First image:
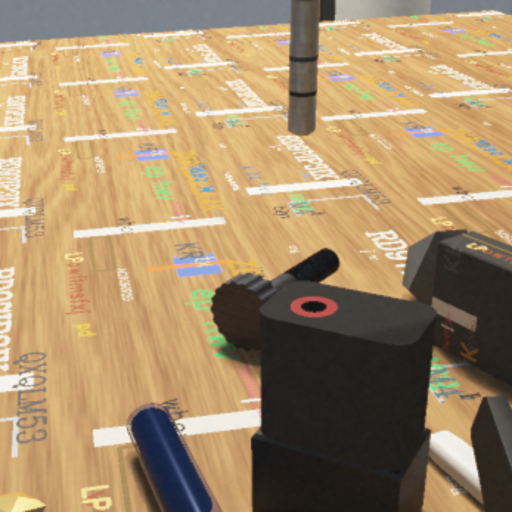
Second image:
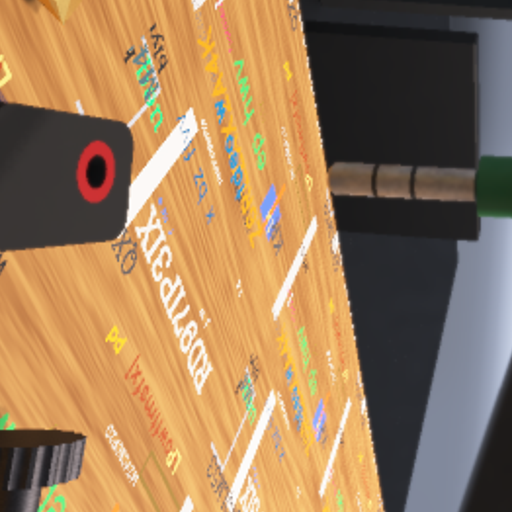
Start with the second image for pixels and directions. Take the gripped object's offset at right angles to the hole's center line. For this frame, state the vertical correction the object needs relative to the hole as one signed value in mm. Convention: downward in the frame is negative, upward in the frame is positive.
-2 mm
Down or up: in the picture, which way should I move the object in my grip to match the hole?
down
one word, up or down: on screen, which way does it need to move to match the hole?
down
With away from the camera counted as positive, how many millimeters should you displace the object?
-3 mm
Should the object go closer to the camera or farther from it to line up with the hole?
Closer
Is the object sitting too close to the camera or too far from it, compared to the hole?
Too far
